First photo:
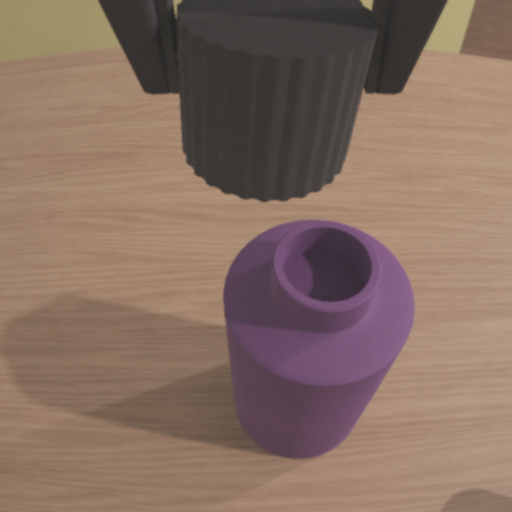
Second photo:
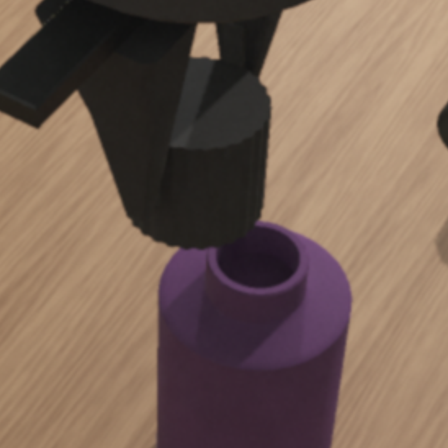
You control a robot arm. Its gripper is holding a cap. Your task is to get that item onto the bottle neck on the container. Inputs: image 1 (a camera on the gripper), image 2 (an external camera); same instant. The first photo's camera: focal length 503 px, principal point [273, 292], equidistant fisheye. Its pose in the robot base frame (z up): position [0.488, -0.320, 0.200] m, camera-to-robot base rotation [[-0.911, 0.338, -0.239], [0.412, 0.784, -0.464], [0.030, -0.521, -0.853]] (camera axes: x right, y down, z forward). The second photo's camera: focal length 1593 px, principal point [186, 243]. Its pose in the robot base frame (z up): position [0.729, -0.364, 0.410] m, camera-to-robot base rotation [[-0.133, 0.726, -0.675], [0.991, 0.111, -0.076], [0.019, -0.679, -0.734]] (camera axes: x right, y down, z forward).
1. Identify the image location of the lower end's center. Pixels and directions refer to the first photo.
[264, 142]
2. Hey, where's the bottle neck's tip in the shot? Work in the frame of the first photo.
[327, 262]
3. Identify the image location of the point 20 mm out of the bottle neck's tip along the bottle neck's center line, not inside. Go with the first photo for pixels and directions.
[338, 209]
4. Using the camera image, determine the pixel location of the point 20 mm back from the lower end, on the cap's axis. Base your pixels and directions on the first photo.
[272, 63]
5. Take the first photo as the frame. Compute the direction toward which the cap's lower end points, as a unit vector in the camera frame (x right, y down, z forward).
[-0.08, 0.54, 0.84]
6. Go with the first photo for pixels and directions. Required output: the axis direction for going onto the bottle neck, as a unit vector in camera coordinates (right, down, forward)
[-0.03, 0.52, 0.85]
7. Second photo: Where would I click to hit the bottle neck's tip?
[257, 256]
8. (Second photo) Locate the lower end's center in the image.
[193, 201]
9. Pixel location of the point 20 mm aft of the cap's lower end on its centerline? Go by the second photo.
[195, 139]
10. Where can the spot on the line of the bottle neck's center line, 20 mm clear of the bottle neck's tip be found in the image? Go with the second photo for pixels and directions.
[262, 203]
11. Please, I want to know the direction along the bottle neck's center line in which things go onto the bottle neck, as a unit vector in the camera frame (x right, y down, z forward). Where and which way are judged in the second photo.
[-0.02, 0.68, 0.73]
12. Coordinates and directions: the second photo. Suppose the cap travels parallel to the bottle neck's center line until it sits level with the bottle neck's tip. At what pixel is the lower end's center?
[190, 277]
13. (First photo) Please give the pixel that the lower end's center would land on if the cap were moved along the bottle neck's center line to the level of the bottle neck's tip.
[262, 226]
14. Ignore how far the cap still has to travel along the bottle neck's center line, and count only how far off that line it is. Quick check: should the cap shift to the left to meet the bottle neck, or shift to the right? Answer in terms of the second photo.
It should shift to the right.
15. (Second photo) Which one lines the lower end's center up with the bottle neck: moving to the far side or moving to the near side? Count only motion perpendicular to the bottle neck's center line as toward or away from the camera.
Far side
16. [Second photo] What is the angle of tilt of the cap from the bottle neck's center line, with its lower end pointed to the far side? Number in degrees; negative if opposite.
-3
